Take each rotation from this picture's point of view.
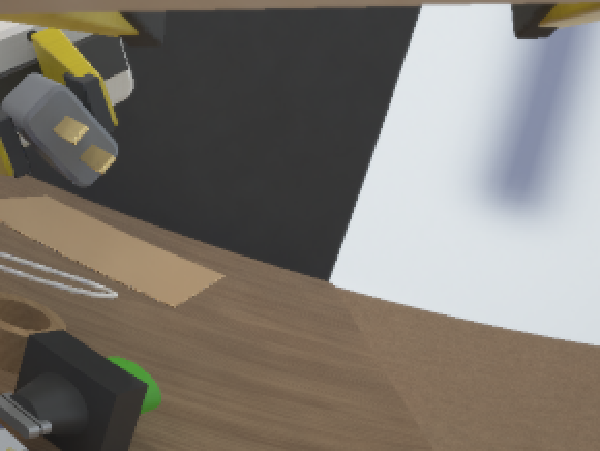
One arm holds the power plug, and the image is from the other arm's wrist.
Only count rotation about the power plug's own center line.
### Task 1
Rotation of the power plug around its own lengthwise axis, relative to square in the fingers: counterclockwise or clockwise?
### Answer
Counterclockwise
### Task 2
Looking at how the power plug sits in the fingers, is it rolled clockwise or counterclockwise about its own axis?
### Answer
Counterclockwise
